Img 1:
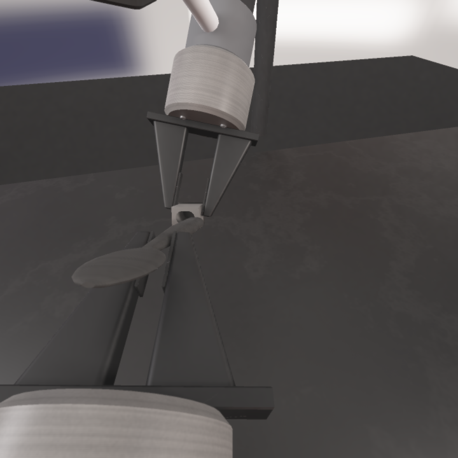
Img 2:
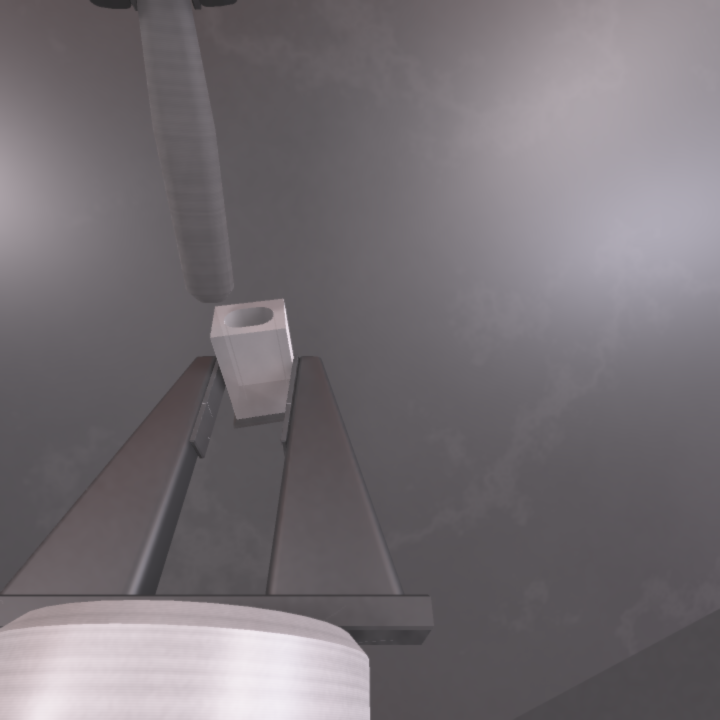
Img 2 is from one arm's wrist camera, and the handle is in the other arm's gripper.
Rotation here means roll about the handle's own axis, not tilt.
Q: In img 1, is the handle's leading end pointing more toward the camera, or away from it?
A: away
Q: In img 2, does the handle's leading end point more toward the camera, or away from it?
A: away
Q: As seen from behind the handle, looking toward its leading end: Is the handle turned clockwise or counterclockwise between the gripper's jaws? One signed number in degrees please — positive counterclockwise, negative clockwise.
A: 0
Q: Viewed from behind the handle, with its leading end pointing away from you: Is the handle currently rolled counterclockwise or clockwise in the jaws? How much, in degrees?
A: 0°
